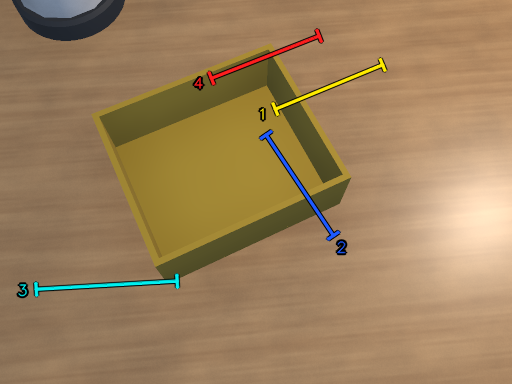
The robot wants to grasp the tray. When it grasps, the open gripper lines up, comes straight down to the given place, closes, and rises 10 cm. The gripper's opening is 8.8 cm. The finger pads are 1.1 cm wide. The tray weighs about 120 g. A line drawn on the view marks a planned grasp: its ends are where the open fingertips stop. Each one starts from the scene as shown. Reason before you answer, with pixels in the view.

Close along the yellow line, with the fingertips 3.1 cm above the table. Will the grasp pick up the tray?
Open fingertips: (275, 109) and (382, 64)
Way in: clear.
The fingers overlap it by 1.7 cm from their tips.
Width at the pads: 0.4 cm
Once gripped, the pads press on it head-on.
Weight: about 120 g
Center of mass: (221, 164), 6.7 cm horizontally from the middle of where it's gripped
The pads can hold that.
Answer: Yes

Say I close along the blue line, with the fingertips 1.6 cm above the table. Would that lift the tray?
Open fingertips: (266, 134) and (333, 235)
Way in: clear.
The fingers overlap it by 3.2 cm from their tips.
Width at the pads: 0.3 cm
Once gripped, the pads press on it head-on.
Weight: about 120 g
Center of mass: (221, 164), 7.1 cm horizontally from the middle of where it's gripped
The pads can hold that.
Answer: Yes.
